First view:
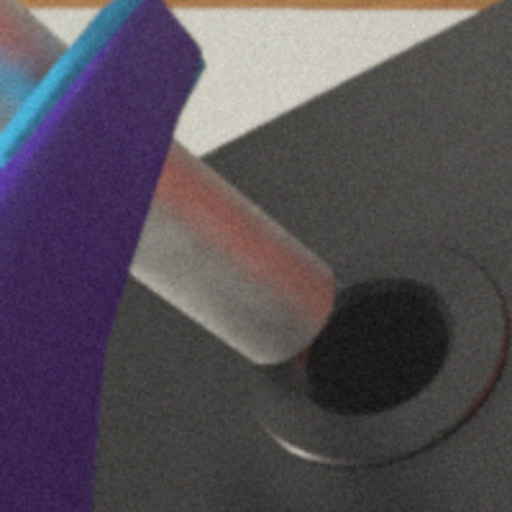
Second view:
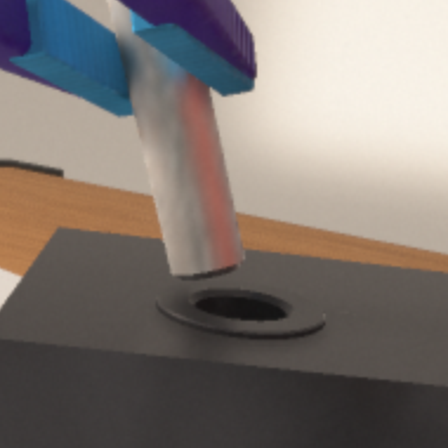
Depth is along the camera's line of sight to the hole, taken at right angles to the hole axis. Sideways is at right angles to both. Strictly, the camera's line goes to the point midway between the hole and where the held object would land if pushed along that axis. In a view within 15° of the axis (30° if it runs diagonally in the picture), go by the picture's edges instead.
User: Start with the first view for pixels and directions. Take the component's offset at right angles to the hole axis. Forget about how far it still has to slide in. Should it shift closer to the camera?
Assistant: Yes
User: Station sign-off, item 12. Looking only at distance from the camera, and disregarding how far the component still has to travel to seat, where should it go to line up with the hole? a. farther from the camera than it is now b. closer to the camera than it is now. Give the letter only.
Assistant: b
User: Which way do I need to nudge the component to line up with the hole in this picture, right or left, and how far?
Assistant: Right, 6 mm
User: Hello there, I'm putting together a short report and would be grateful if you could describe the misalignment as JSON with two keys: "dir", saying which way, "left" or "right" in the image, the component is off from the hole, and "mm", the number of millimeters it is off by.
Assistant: {"dir": "left", "mm": 6}
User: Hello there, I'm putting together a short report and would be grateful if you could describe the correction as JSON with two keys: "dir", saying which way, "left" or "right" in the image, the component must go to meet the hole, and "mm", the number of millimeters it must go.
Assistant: {"dir": "right", "mm": 6}
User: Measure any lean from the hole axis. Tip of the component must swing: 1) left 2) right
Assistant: 1
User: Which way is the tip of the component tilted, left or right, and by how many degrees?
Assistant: Right, 17.6 degrees
